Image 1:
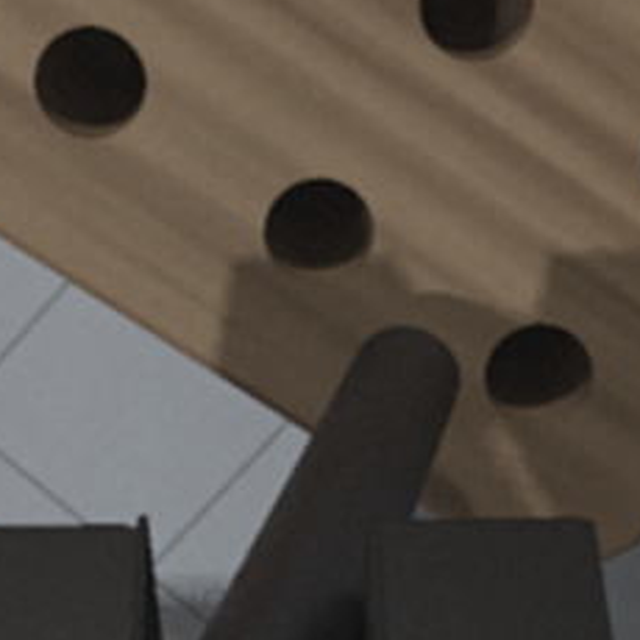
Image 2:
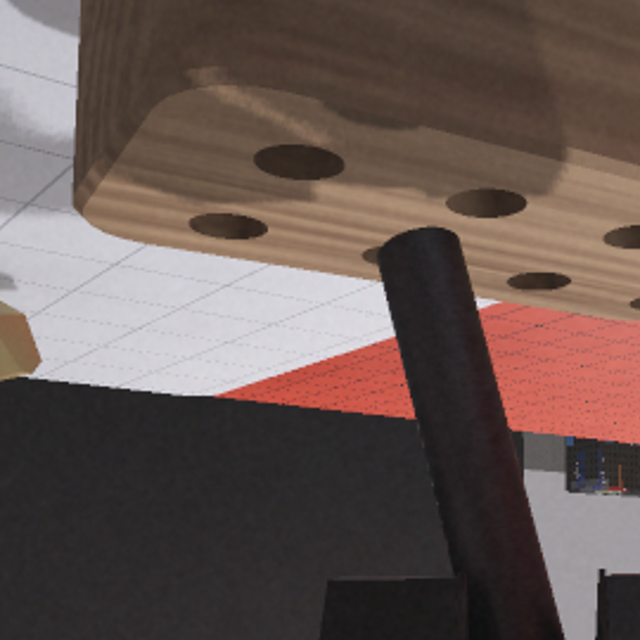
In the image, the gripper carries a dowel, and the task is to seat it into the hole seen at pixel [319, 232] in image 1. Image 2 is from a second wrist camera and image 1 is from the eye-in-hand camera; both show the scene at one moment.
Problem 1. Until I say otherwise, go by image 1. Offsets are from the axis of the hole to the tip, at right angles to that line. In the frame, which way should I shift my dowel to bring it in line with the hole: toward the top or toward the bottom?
top
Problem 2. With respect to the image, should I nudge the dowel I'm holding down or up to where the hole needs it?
up
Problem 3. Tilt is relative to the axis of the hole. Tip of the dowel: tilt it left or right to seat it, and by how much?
Left by 14°
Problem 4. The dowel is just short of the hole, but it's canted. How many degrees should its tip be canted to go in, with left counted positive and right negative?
+14°
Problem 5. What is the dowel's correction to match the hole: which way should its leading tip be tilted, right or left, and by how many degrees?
Left, 14 degrees
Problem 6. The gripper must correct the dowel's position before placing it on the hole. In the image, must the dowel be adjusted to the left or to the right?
To the left
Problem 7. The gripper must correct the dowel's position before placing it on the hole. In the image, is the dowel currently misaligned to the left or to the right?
To the right
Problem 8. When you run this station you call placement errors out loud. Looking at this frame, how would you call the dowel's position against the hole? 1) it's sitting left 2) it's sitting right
2
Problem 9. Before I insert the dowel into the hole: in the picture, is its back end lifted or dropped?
Dropped
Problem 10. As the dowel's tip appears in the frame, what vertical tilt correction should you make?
Tip tilted down
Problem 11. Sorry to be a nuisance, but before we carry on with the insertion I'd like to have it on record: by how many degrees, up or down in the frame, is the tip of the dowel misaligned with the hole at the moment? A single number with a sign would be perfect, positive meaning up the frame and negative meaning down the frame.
+5°
